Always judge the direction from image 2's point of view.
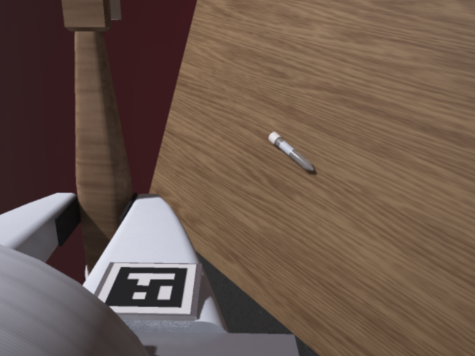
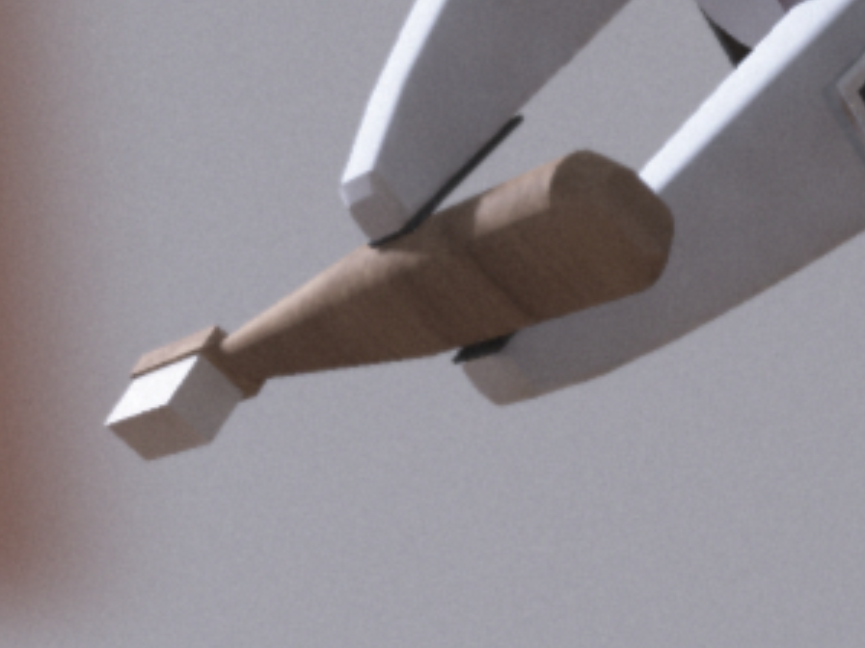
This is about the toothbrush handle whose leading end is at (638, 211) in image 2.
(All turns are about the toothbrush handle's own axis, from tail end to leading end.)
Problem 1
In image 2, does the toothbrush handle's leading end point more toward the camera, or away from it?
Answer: toward

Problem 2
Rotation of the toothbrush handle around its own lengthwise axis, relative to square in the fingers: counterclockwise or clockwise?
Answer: counterclockwise

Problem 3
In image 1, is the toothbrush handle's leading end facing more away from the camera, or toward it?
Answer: away
